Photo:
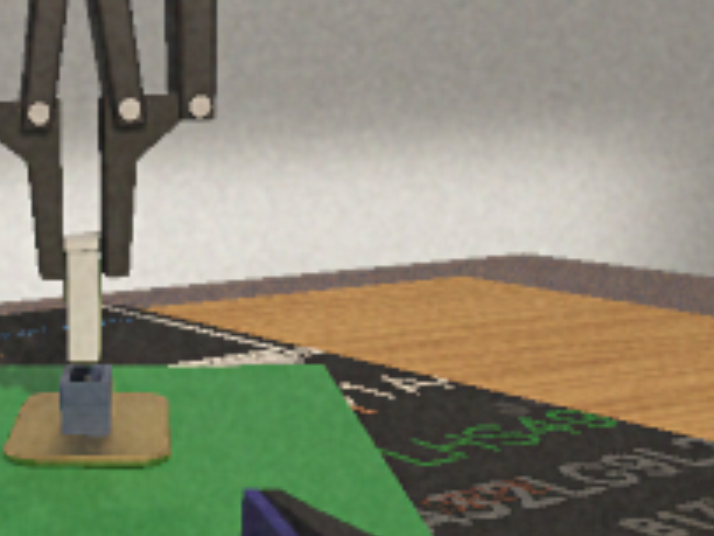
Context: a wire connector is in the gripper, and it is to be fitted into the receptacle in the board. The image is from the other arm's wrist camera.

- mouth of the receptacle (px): x=86, y=373
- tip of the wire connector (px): x=85, y=355
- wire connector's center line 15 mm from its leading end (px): x=84, y=290
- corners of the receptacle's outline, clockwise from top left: x=73, y=365, x=104, y=365, x=101, y=381, x=68, y=381
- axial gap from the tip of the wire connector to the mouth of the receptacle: 4 mm
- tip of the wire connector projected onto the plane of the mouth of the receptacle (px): x=85, y=373
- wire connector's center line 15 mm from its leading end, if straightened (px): x=84, y=290
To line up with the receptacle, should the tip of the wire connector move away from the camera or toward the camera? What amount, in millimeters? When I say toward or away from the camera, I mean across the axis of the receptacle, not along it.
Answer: Unclear from this view: somewhere between 5 mm toward and 11 mm away. I'd look again from closer, or from another side.
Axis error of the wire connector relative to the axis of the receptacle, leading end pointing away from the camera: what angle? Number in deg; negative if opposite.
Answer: 0
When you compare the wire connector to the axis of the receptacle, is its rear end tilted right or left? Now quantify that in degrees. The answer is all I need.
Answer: 0°
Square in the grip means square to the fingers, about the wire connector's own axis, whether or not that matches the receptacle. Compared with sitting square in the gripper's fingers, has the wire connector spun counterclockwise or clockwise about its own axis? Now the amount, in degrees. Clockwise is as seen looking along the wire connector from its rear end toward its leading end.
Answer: 10° clockwise
